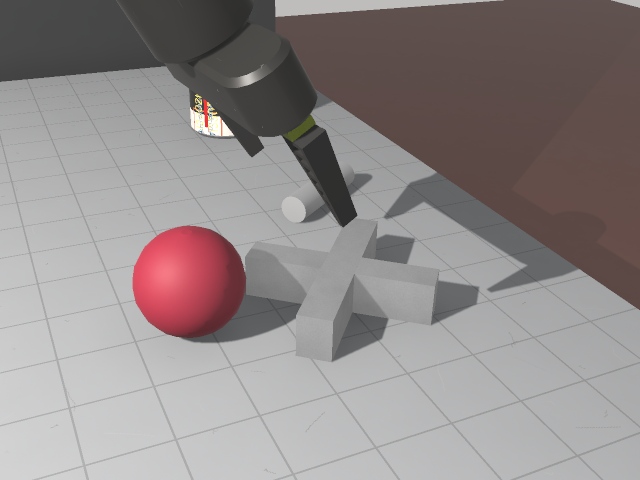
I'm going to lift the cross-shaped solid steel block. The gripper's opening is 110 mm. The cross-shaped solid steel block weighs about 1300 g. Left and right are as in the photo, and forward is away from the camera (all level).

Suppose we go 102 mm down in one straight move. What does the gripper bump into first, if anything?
The cross-shaped solid steel block
